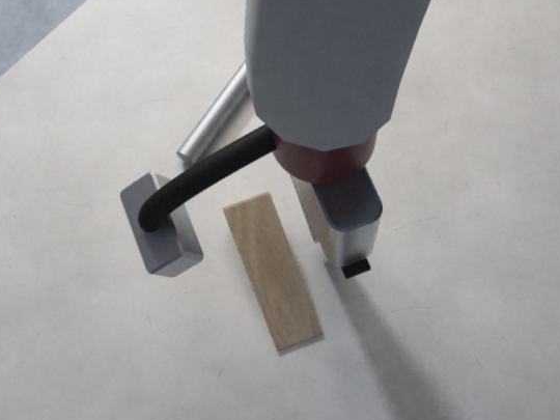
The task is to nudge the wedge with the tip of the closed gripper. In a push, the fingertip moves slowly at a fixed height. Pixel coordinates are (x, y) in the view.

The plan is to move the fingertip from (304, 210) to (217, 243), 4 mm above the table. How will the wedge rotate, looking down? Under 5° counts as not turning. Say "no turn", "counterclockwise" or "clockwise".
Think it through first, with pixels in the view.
In the view, it goes mostly left.
The center of mass is at (266, 256).
The push's line passes above the center of mass.
Pushing left, above the center of mass, turns it counterclockwise.
Answer: counterclockwise
